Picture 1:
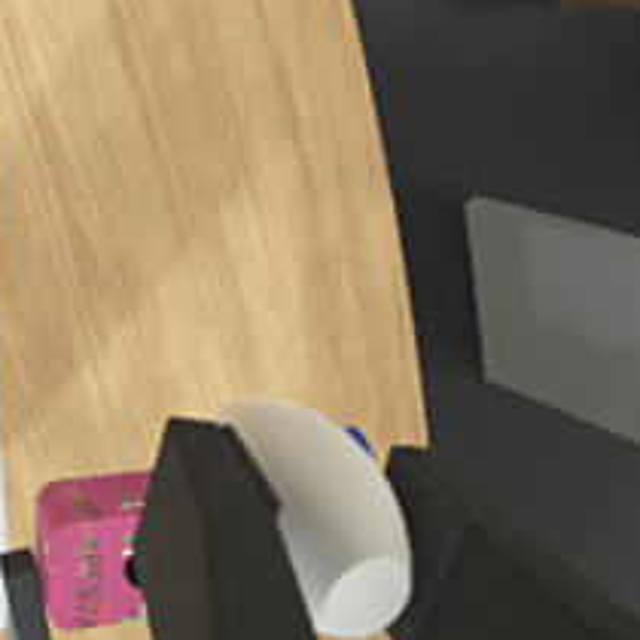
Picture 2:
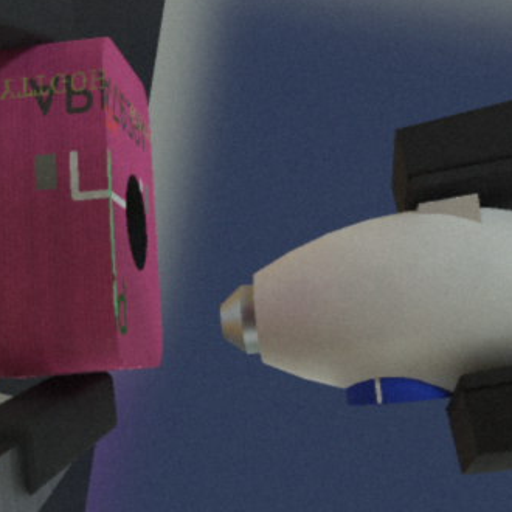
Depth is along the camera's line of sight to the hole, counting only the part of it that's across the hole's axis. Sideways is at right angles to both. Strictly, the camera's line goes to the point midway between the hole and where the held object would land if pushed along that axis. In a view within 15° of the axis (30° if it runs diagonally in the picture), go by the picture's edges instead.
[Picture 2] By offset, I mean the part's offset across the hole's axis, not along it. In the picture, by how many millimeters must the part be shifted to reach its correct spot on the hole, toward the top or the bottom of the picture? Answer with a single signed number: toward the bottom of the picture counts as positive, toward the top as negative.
-13.4 mm
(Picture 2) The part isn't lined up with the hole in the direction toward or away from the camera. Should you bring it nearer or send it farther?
Nearer
